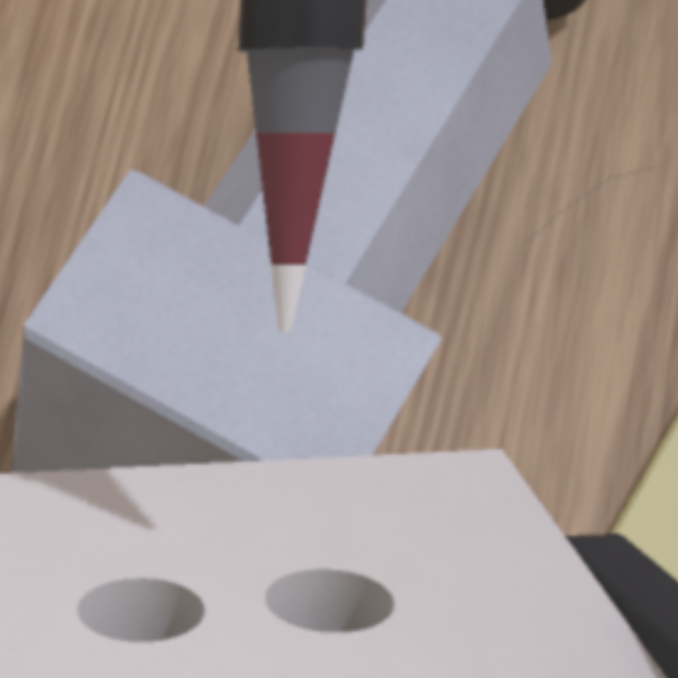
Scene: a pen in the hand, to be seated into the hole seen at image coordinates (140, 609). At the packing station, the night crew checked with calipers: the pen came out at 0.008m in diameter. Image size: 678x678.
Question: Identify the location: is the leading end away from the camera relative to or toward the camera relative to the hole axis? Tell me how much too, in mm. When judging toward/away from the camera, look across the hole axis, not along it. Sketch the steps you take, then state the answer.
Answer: Leading end at [284, 331], hole at [140, 609]
Gap along the axis ≈ 19.3 mm
Pushed straight in, it lands at [269, 576]
Its miss has a component of 35.7 px away from the camera
Scale that way ≈ 6.68 px/mm
Offset = 35.7 / 6.68 = 5.3 mm
Final answer: Away, 5.3 mm
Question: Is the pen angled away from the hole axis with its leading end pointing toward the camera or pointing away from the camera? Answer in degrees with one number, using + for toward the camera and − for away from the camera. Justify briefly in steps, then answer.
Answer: If it were straight, the pen would be seen about 70° from end-on
It's seen about 84° from end-on
Its tail end leans 84 - 70 = 14° away from the camera, so its leading end points toward the camera
Final answer: 14
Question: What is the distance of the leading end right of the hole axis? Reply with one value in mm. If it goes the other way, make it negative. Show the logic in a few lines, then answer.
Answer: Leading end at [284, 331], hole at [140, 609]
Gap along the axis ≈ 19.3 mm
Pushed straight in, it lands at [269, 576]
Its miss has a component of 127.2 px right
Scale that way ≈ 13.55 px/mm
Offset = 127.2 / 13.55 = 9.4 mm
Final answer: 9.4
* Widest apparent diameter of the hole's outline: 128 px
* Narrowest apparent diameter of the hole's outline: 64 px
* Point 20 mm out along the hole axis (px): [143, 348]
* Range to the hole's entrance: 11.3 cm
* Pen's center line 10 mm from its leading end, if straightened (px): [293, 183]
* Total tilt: 14°
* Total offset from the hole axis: 10.8 mm
